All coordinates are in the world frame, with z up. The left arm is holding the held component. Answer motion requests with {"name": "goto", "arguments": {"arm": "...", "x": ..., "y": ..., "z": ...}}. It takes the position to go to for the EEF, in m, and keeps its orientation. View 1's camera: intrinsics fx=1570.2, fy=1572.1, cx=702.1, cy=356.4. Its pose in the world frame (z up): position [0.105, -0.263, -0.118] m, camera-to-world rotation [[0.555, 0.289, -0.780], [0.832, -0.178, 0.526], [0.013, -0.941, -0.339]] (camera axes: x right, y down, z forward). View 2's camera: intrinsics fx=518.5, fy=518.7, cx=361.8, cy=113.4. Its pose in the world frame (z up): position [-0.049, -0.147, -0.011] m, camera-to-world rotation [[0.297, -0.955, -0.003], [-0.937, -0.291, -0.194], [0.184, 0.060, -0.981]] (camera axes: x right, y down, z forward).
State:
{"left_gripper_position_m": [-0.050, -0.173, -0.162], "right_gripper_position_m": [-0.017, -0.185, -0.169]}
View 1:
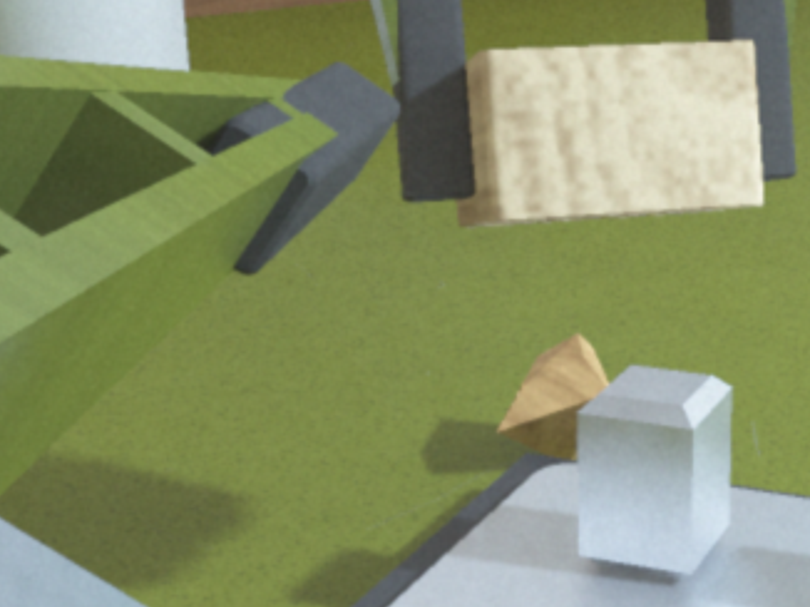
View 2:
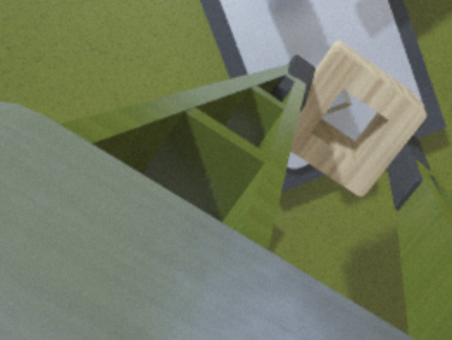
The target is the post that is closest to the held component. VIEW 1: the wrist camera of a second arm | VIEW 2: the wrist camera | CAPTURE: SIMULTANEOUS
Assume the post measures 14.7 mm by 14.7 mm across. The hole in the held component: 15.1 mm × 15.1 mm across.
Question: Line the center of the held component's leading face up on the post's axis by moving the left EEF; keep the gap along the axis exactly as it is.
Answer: {"name": "goto", "arguments": {"arm": "left", "x": -0.047, "y": -0.167, "z": -0.162}}
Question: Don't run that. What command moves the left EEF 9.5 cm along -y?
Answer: {"name": "goto", "arguments": {"arm": "left", "x": -0.050, "y": -0.268, "z": -0.162}}
